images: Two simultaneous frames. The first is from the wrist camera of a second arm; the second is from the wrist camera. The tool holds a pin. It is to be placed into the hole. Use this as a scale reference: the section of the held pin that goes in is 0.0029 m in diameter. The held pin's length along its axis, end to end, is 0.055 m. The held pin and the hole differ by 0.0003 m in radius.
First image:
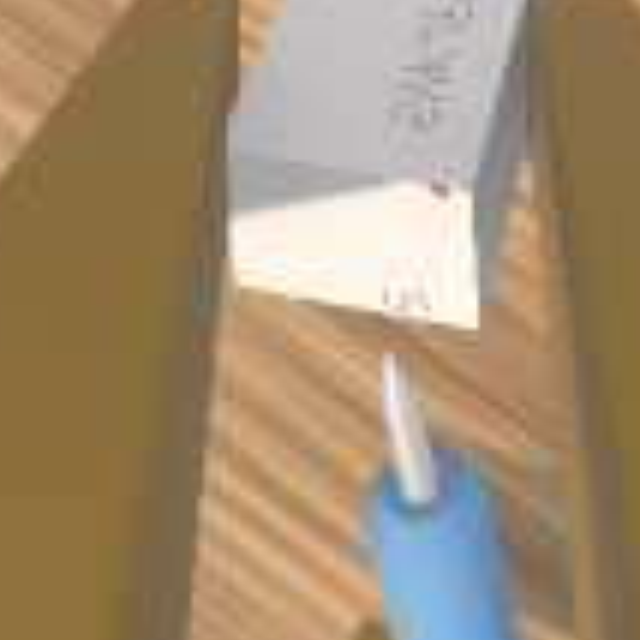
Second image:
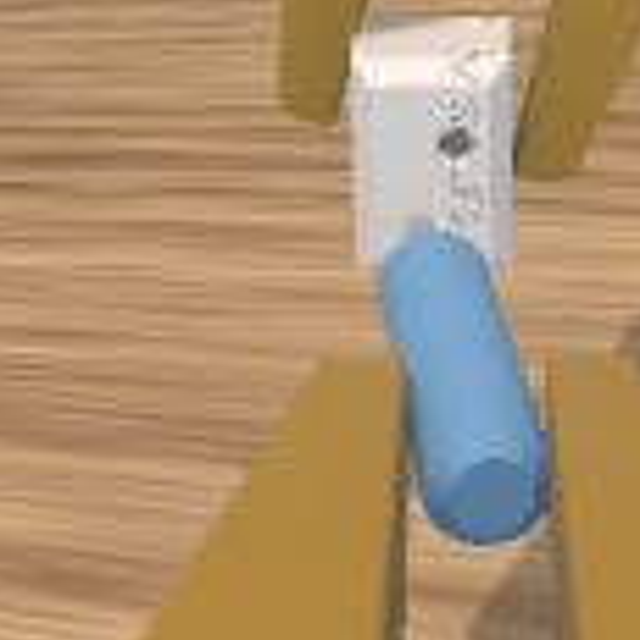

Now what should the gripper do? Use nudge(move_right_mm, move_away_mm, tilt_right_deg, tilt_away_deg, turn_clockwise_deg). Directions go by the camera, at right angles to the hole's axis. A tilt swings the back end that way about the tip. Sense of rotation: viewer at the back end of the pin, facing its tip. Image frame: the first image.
nudge(3.8, -1.9, -6, 5, 0)
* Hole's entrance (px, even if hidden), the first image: (427, 228)
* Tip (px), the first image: (388, 354)
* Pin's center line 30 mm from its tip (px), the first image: (450, 615)
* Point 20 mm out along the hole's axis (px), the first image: (441, 405)
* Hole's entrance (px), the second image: (455, 146)
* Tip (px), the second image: (414, 213)
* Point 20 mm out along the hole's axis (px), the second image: (455, 226)
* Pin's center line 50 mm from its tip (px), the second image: (483, 464)
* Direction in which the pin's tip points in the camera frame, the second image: [-0.11, -0.20, 0.97]
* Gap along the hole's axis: 15.8 mm
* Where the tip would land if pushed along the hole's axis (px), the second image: (417, 151)
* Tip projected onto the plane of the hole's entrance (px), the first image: (374, 213)
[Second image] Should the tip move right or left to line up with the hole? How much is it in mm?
Right, 4.2 mm
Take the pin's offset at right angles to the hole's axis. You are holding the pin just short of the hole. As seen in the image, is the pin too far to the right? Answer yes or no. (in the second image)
No
